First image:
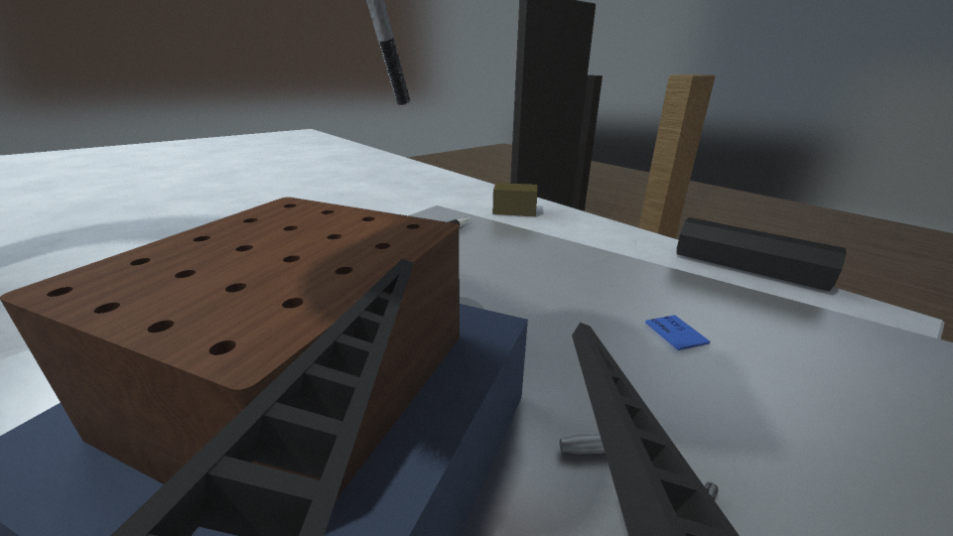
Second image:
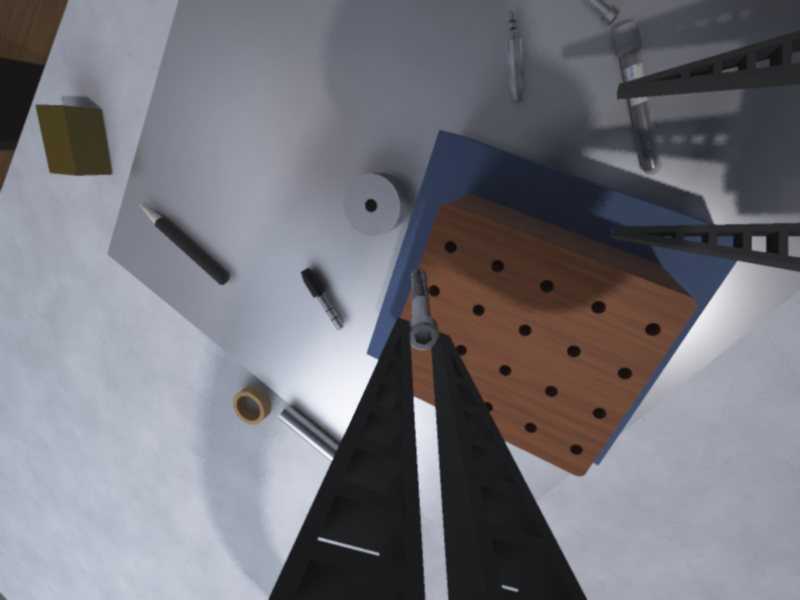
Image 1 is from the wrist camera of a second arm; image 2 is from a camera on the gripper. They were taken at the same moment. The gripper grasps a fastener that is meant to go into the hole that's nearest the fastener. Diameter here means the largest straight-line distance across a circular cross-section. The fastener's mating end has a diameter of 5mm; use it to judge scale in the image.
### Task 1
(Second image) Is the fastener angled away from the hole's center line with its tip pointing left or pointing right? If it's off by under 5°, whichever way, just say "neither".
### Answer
left

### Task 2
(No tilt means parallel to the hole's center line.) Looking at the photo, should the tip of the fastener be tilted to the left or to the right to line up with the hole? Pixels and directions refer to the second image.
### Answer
To the right.

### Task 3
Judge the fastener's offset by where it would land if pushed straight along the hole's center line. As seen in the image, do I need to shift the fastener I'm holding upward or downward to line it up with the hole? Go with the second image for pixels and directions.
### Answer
upward

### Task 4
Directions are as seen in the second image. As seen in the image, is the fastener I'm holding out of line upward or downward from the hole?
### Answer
downward

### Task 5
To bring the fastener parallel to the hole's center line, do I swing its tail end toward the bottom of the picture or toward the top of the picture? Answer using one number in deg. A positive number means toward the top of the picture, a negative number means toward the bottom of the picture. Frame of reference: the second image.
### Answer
8.2
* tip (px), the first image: [403, 102]
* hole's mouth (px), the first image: [413, 226]
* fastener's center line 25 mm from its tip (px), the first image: [380, 18]
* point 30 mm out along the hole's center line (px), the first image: [408, 146]
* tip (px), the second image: [418, 275]
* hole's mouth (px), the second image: [450, 247]
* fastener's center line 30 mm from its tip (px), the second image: [422, 322]
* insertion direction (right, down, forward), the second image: [0.33, -0.30, 0.90]
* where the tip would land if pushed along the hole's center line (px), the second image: [449, 248]
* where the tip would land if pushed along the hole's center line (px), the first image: [411, 226]
